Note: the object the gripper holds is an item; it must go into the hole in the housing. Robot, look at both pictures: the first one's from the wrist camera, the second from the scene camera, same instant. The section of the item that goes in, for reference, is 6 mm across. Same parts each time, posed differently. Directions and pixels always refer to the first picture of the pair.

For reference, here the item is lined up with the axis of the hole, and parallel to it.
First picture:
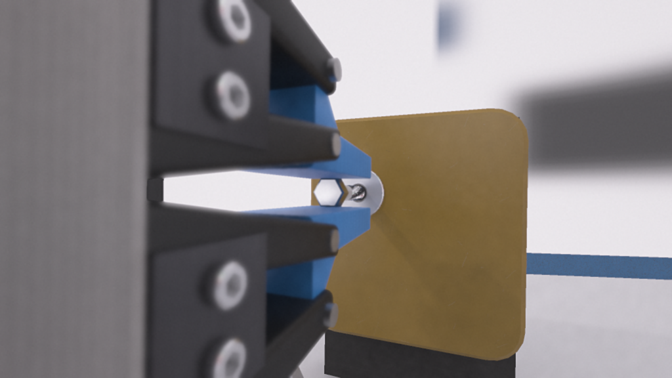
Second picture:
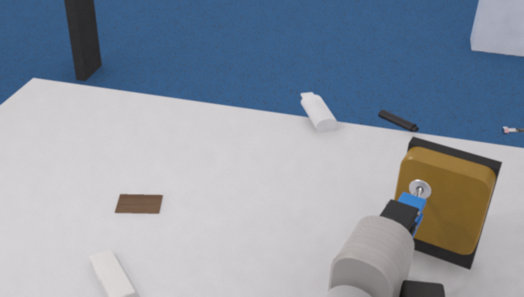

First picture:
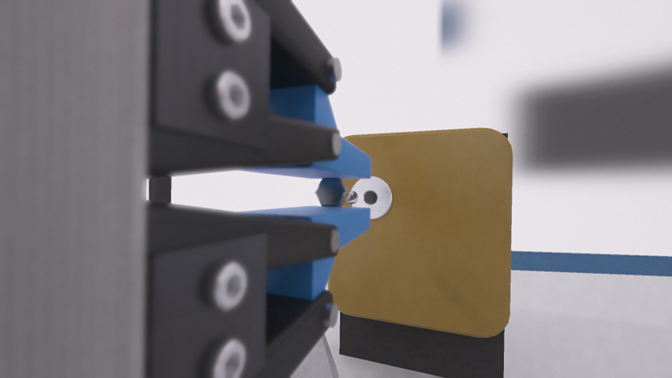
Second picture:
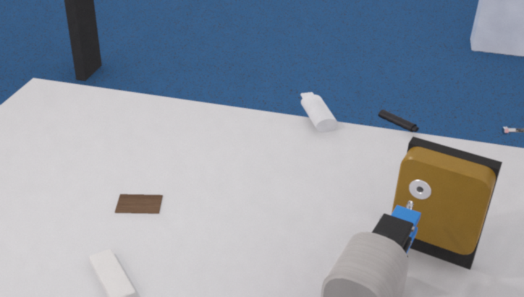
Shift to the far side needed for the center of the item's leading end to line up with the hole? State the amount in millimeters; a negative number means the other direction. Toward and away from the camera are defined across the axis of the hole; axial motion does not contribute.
-1.2
